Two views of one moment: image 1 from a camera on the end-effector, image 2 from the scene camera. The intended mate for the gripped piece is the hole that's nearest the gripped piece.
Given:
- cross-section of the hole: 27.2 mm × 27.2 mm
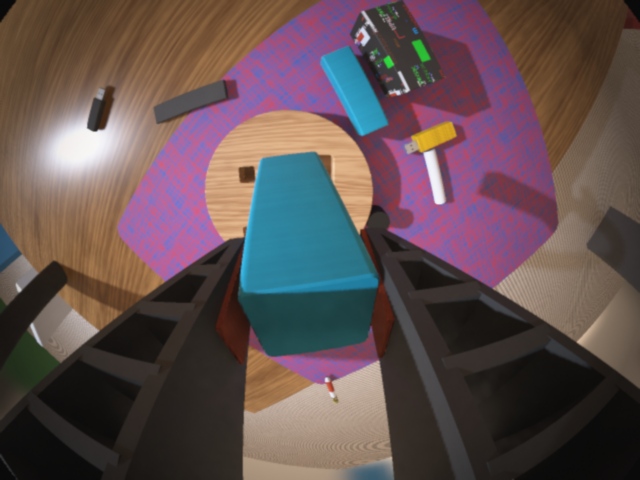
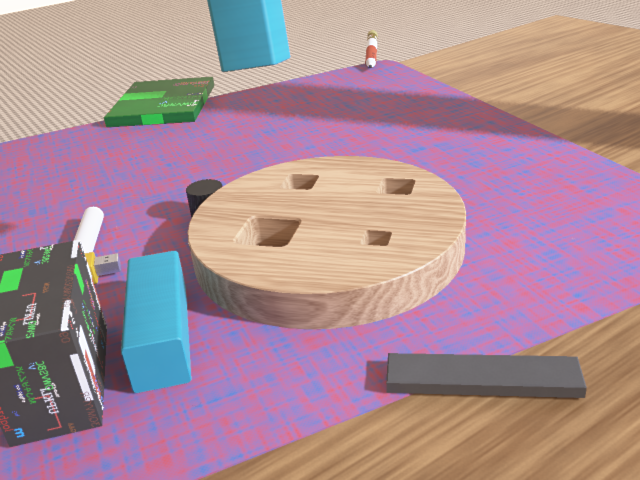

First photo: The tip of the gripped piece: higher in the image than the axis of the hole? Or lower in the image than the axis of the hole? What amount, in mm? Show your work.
Leading end at (291, 180), hole at (315, 172)
Gap along the axis ≈ 88.6 mm
Pushed straight in, it lands at (300, 154)
Its miss has a component of 18.1 px toward the top of the picture
Scale that way ≈ 1.25 px/mm
Offset = 18.1 / 1.25 = 14.5 mm
So: 14.5 mm higher

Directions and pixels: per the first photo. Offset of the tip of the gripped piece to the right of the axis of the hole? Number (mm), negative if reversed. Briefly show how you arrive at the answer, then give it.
Leading end at (291, 180), hole at (315, 172)
Gap along the axis ≈ 88.6 mm
Pushed straight in, it lands at (300, 154)
Its miss has a component of 15.2 px left
Scale that way ≈ 1.29 px/mm
Offset = 15.2 / 1.29 = 11.8 mm
So: -11.8

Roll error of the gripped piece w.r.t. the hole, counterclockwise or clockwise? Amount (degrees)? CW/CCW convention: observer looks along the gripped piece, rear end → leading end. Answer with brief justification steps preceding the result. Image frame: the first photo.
Across its leading end, its midline runs from (264, 184) to (318, 177)
Matched to the hole, that would run from (264, 182) to (318, 179)
So it's rolled about 4° counterclockwise
So: 4° counterclockwise

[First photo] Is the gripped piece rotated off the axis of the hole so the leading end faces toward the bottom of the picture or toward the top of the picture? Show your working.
Leading end at (291, 180)
50 mm back along its center line: (303, 261)
If it were straight, that would be at (275, 233)
The difference has a component of 30.8 px toward the bottom of the picture
At about 3.71 px/mm, that's 30.8 / 3.71 = 8.3 mm
Its rear end leans asin(8.3 / 50) = 10° that way, so its leading end points toward the top of the picture
So: up
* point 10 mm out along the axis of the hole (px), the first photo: (316, 174)
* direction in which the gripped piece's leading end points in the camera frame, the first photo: [-0.16, -0.60, 0.78]
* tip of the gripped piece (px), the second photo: (256, 65)
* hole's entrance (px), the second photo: (267, 230)
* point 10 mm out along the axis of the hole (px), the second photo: (265, 213)
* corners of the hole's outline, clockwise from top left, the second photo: (251, 215), (301, 218), (285, 246), (232, 242)
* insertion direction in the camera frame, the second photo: [0.08, 0.86, 0.51]
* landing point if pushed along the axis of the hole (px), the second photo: (281, 247)
